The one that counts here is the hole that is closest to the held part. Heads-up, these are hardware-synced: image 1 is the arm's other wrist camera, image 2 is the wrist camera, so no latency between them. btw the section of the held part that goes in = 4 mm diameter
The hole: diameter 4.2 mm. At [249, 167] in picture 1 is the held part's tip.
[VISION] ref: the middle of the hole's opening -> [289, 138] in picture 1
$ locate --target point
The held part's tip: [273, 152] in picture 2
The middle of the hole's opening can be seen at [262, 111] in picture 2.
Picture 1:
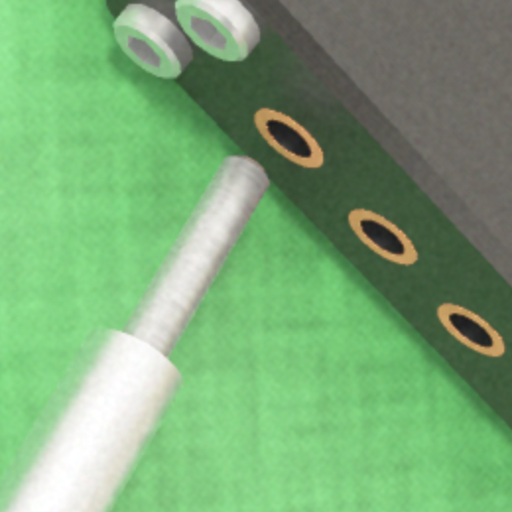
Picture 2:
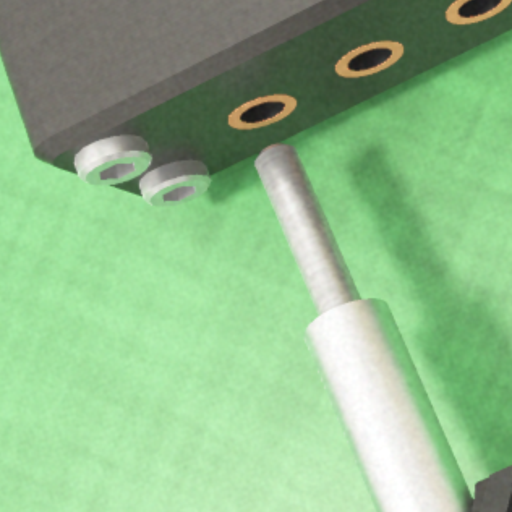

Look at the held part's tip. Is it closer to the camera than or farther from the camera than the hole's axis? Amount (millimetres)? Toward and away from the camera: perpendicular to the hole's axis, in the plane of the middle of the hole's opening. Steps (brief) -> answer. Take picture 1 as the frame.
Picture 1: tip at [249, 167], hole at [289, 138]
Picture 2: tip at [273, 152], hole at [262, 111]
Let g be the gap along the axis, d the offset away from picture 1's camera, and s the offset to the right in picture 1
s ≈ -1.0 mm
In picture 1 it looks 3.5 mm out along the axis: 0.92 g + 0.4 d = 3.5
In picture 2 it looks -0.3 mm across the axis (right is positive): 0.64 d + 0.77 s = -0.3
Solving: g = 3.5 mm, d = 0.7 mm
Final answer: Farther, 0.7 mm
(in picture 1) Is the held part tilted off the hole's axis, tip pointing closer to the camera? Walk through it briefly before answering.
If it were straight, the held part would be seen about 68° from end-on
It's seen about 64° from end-on
Its back end leans 68 - 64 = 4° closer to the camera, so its tip points farther from the camera
Final answer: No
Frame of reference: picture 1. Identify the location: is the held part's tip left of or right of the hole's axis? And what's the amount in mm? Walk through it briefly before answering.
Tip at [249, 167], hole at [289, 138]
Gap along the axis ≈ 3.5 mm
Pushed straight in, it lands at [276, 133]
Its miss has a component of 13.5 px left
Scale that way ≈ 13.13 px/mm
Offset = 13.5 / 13.13 = 1.0 mm
Final answer: Left, 1.0 mm
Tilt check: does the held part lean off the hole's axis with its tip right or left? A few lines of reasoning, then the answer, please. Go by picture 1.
Tip at [249, 167]
30 mm back along its center line: [54, 497]
If it were straight, that would be at [8, 474]
The difference has a component of 50.3 px right
At about 14.09 px/mm, that's 50.3 / 14.09 = 3.6 mm
Its back end leans asin(3.6 / 30) = 7° that way, so its tip points left
Final answer: Left
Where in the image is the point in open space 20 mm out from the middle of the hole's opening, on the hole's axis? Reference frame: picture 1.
[133, 337]
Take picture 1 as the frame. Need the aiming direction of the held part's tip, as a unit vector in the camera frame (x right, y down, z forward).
[0.46, -0.82, 0.35]
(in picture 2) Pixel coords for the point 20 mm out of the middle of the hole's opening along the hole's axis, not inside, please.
[336, 313]
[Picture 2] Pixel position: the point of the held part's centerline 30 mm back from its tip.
[397, 441]
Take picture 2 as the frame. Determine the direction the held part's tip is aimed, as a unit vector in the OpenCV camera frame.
[-0.42, -0.86, 0.28]
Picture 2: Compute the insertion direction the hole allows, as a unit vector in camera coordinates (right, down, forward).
[-0.37, -0.91, 0.17]
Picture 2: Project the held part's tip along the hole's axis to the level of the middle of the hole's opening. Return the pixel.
[261, 117]
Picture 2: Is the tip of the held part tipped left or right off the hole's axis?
Left
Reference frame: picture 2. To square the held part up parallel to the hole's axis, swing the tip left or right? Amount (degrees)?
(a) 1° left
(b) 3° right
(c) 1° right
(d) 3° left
b
